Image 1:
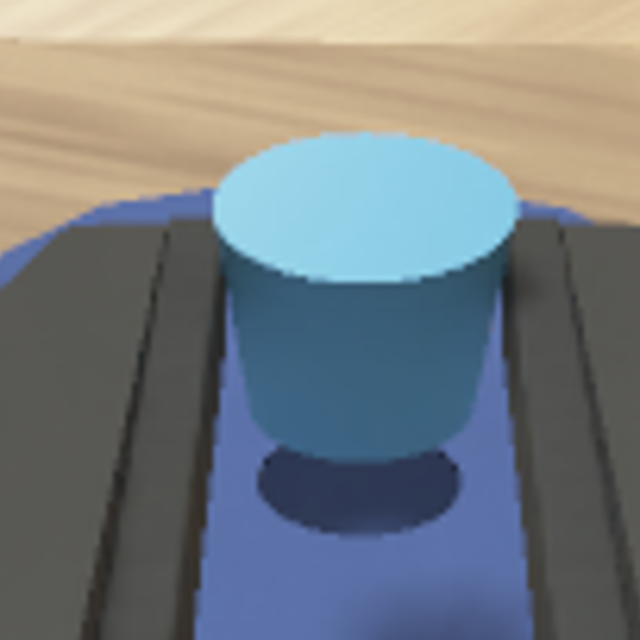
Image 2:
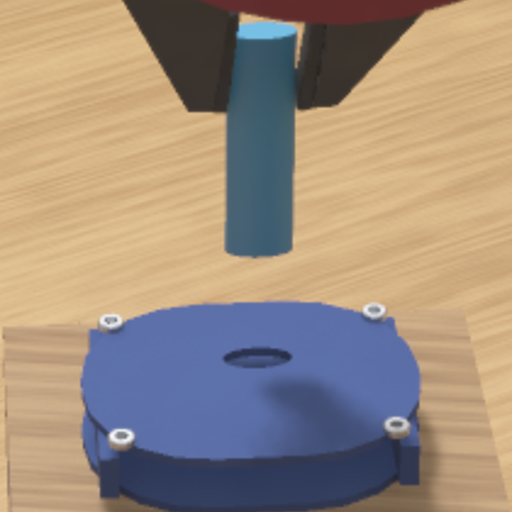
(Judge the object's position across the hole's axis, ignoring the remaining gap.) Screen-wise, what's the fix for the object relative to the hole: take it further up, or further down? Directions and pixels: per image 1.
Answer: Take it further down on the screen.

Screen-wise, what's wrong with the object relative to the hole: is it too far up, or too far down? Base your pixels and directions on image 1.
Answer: It's too far up on the screen.
